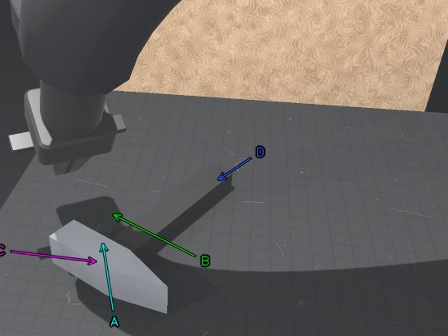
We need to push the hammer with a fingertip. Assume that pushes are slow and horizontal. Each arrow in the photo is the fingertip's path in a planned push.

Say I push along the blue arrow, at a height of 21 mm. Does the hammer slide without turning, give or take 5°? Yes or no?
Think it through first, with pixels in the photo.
The push goes from (250, 158) to (219, 179).
In the photo, it goes mostly left.
The center of mass is at (109, 258). Projected to the push's height, it's at (108, 253).
The push's line passes through the center of mass.
Pushing left, through the center of mass, slides it with almost no turn.
Answer: Yes
